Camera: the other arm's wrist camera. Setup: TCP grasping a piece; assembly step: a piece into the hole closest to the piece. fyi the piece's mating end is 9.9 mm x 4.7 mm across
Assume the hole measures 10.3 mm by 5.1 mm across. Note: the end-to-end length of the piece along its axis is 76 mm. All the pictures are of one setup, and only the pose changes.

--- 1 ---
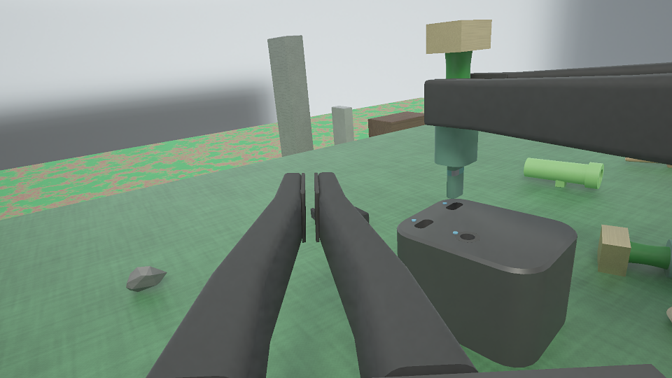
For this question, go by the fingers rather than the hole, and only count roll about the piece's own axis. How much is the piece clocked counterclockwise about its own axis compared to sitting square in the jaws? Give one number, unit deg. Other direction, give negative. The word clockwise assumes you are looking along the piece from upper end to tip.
0

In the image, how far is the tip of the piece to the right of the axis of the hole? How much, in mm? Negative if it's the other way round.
0.0

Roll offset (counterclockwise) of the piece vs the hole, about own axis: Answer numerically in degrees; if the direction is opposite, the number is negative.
0
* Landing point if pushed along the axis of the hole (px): x=454, y=206
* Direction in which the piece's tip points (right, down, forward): [0.08, 0.94, 0.33]

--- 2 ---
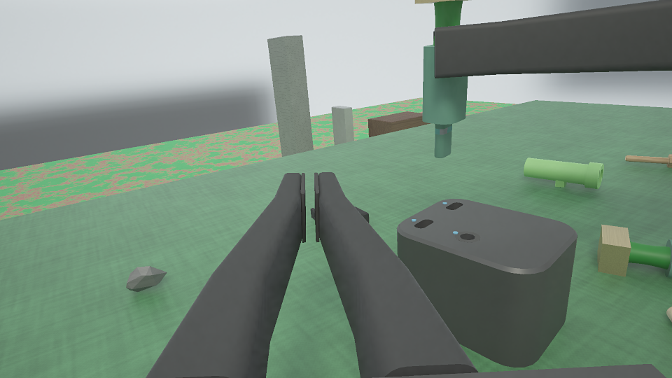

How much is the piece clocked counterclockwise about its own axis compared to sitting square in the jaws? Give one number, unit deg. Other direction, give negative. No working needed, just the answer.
-32

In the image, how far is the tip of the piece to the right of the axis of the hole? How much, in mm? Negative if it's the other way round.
-5.9

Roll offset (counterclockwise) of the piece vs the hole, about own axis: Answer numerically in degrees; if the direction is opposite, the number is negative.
2
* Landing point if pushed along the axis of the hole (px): x=441, y=204
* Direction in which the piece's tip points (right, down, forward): [0.07, 0.92, 0.39]

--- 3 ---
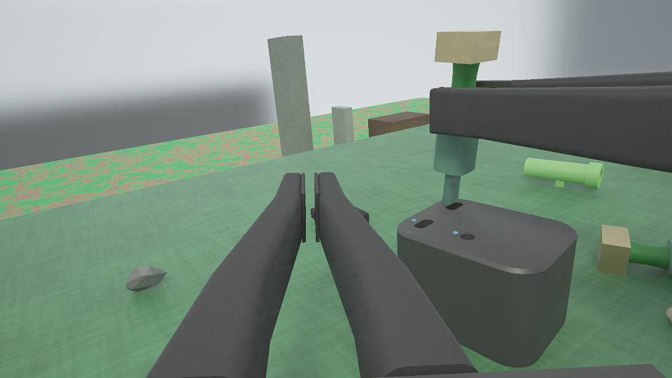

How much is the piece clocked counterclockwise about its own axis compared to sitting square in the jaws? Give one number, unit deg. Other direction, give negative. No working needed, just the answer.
0

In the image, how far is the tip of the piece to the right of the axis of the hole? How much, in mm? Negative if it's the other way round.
-2.1

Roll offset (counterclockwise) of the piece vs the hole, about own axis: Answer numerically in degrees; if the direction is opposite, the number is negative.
3
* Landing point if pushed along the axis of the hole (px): x=449, y=204
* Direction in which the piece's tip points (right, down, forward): [0.01, 0.92, 0.39]

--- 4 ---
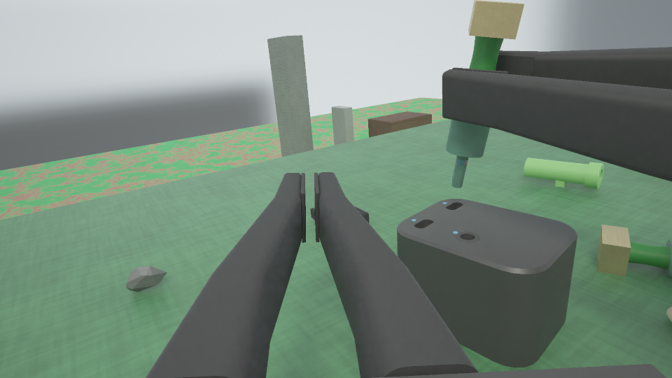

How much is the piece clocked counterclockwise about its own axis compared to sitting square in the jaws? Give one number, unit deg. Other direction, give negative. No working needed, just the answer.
29

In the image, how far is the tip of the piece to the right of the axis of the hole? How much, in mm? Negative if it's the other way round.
0.7

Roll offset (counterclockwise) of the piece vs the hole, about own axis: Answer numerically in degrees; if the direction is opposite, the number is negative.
30
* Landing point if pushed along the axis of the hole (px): x=455, y=207
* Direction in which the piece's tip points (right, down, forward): [-0.06, 0.88, 0.46]

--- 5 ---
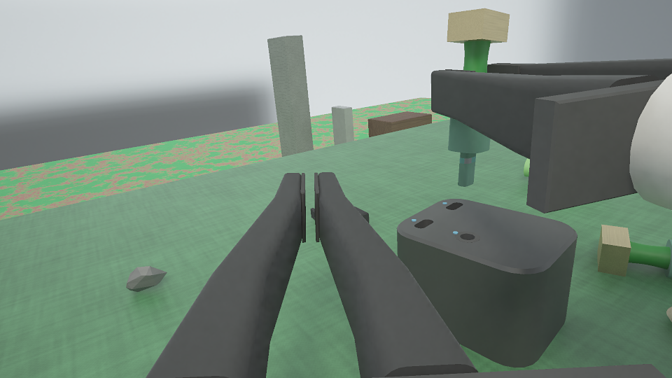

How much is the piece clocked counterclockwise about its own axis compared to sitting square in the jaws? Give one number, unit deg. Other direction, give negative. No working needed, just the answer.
30

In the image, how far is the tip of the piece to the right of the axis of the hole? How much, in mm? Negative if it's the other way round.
4.8

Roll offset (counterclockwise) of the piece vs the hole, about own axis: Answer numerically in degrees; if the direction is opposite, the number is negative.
1
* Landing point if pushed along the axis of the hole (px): x=465, y=201
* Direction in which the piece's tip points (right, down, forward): [0.01, 0.96, 0.27]

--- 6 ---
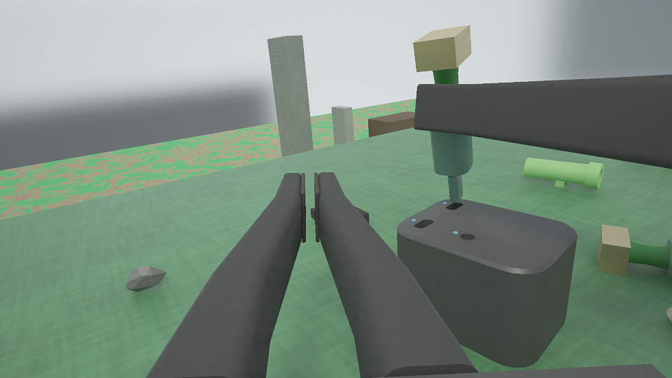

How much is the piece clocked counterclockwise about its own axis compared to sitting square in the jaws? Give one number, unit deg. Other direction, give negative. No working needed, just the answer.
16

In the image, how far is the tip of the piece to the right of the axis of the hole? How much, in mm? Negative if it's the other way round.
0.8

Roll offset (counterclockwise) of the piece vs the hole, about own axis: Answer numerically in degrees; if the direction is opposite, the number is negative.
16
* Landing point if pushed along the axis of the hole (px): x=456, y=203
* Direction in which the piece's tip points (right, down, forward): [0.21, 0.87, 0.44]

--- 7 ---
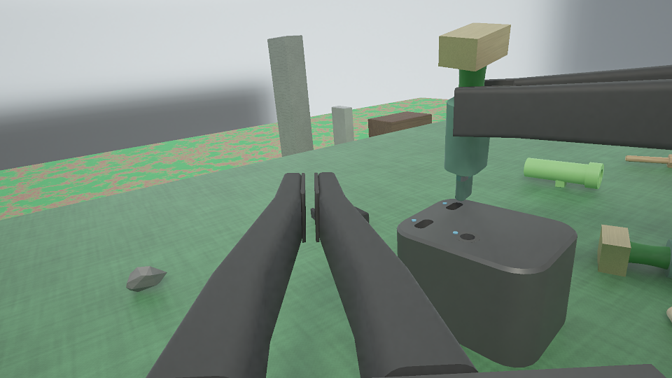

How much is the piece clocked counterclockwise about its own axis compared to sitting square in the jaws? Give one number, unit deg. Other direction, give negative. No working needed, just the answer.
-27

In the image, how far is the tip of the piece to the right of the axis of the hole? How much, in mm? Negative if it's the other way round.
3.9

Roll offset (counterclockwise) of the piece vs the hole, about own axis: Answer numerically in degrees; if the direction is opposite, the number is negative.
-1
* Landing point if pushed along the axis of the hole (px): x=463, y=202
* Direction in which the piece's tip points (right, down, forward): [0.11, 0.84, 0.53]

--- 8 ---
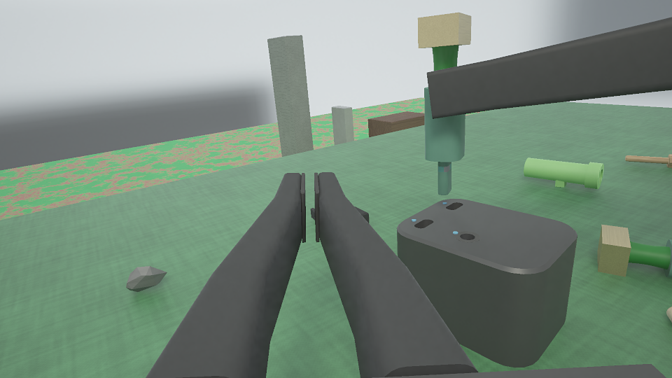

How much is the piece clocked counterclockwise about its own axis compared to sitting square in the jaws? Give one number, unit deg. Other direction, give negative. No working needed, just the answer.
-11

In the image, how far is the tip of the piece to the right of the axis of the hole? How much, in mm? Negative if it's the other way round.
-4.6

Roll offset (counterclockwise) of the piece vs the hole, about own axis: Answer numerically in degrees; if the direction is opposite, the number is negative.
18
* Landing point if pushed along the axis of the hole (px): x=444, y=207
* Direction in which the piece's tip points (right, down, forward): [0.08, 0.95, 0.30]
